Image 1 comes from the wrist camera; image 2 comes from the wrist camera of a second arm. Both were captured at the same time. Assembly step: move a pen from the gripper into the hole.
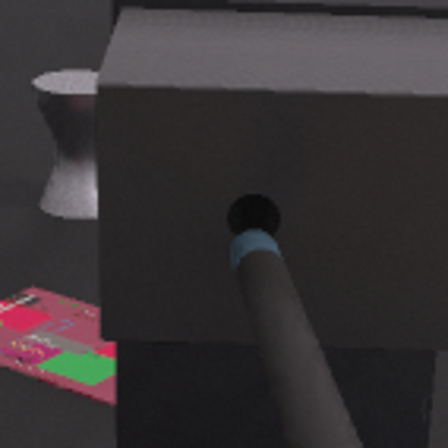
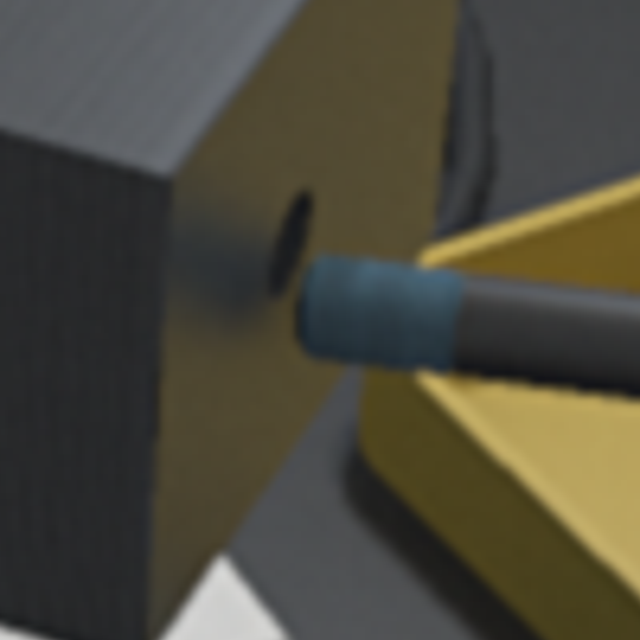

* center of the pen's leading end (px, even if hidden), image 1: [253, 251]
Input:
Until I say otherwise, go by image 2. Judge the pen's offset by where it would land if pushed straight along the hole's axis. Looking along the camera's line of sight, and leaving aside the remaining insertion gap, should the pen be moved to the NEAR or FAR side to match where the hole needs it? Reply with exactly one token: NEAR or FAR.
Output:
NEAR
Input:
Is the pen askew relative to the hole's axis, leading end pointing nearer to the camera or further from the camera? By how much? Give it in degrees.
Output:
1° nearer
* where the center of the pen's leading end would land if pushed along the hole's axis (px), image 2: [286, 300]
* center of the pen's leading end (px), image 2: [304, 305]
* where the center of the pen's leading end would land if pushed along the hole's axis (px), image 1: [253, 248]
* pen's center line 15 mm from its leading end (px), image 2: [502, 331]
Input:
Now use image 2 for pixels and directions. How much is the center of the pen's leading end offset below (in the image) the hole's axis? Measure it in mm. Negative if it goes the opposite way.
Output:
+3.9
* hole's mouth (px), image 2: [290, 244]
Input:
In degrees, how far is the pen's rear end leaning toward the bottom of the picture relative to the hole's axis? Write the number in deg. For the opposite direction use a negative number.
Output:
-8
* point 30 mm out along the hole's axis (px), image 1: [251, 290]
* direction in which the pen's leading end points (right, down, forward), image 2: [-0.95, -0.18, 0.26]
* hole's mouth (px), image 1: [253, 219]
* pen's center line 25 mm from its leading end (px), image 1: [270, 297]
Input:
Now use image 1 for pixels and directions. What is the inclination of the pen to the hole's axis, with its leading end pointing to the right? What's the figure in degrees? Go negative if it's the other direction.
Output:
-6
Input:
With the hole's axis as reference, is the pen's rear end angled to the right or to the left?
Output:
right
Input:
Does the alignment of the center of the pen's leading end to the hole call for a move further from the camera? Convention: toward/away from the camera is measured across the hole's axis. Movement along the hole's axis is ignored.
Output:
no
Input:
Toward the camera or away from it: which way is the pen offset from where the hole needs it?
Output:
Away
